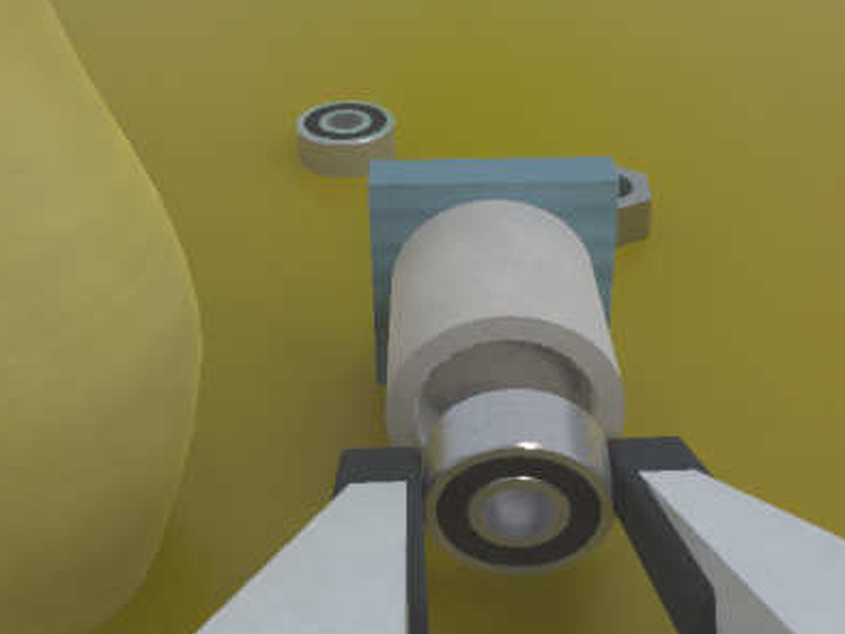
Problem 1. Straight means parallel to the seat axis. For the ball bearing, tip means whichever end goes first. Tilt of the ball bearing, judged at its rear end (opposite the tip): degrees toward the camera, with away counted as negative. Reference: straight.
-4°
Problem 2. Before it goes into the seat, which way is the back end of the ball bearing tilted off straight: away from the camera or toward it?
The back end is tilted 4° away from the camera.
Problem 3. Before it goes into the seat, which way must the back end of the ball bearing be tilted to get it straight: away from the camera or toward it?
The back end must be tilted 4° toward the camera.
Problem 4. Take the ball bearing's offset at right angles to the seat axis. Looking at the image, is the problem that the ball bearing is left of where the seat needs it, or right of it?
It's right of it.
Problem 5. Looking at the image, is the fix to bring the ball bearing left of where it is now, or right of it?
The fix is to bring it left.
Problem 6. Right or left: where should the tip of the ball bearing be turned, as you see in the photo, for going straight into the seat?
left
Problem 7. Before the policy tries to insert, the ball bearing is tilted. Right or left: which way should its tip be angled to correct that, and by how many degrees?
Left, 3 degrees
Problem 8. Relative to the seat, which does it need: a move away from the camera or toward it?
away
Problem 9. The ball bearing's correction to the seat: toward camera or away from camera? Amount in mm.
Away from camera, 1.1 mm.
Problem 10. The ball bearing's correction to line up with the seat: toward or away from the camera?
Away
